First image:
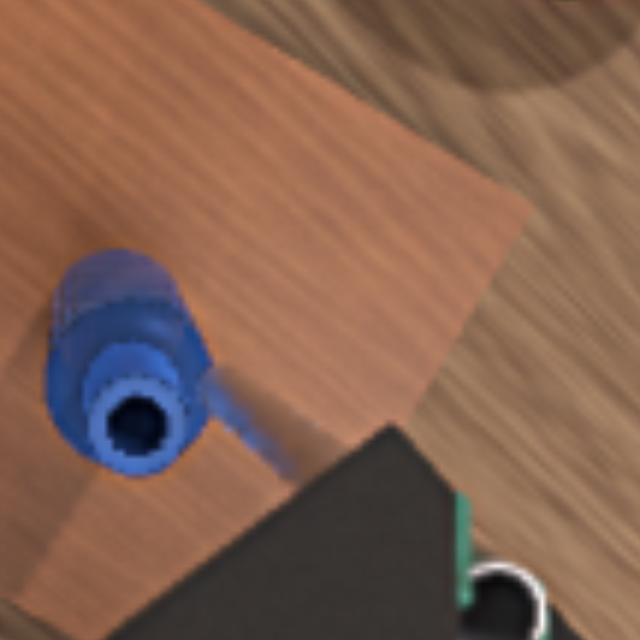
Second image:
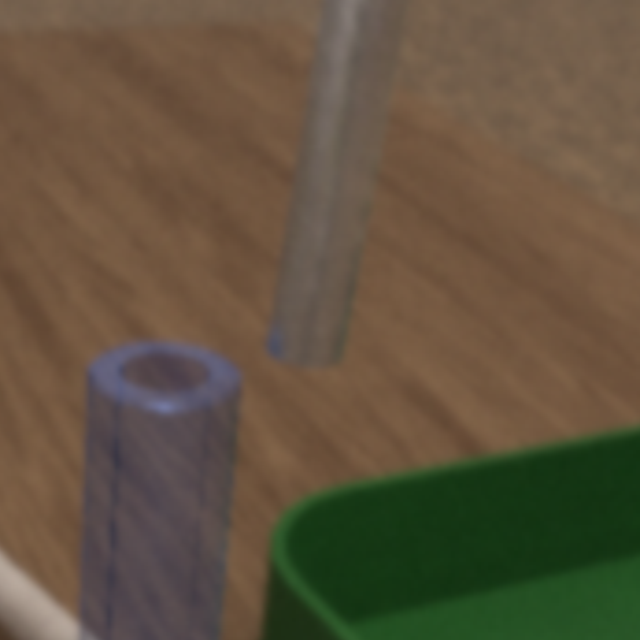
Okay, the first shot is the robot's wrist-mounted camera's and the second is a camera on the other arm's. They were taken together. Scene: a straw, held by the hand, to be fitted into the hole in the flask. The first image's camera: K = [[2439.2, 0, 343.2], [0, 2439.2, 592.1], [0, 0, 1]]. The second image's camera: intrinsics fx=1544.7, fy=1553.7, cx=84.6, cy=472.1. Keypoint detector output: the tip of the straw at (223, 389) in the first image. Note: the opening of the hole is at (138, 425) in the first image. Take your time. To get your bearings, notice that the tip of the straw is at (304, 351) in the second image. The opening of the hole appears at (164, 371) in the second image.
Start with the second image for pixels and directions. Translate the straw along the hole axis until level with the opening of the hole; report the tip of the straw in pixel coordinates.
(300, 380)
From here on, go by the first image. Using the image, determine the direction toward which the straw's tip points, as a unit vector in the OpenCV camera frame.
[-0.16, -0.17, 0.97]
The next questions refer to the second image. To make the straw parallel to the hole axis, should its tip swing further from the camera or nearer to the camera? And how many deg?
1° further
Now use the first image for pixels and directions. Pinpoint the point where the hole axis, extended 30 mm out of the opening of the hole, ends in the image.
(146, 469)
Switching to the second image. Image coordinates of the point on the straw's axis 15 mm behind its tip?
(337, 161)
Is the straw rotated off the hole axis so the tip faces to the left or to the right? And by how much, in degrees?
4° left
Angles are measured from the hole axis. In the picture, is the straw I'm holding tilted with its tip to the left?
Yes
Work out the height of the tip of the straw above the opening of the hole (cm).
0.24
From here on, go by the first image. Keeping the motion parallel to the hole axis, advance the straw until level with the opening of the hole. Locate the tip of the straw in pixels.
(221, 386)
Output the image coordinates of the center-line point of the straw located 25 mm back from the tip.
(250, 411)
